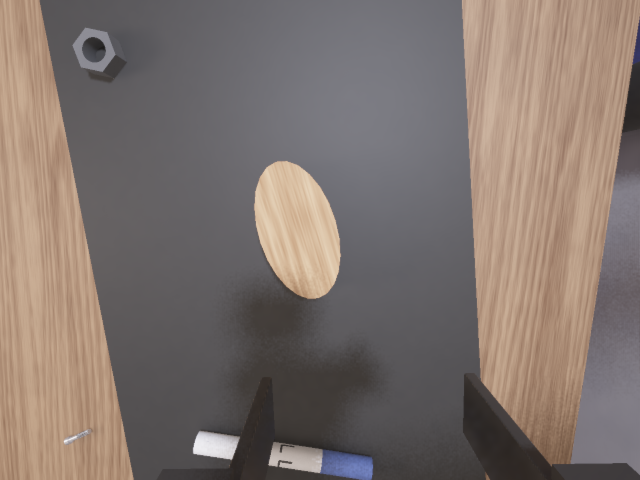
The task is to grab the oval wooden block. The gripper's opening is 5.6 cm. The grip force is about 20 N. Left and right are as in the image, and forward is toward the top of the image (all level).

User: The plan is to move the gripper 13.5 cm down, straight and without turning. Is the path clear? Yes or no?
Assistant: No

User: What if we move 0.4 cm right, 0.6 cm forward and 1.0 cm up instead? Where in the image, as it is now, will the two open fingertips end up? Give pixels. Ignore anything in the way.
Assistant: (280, 408) and (491, 405)
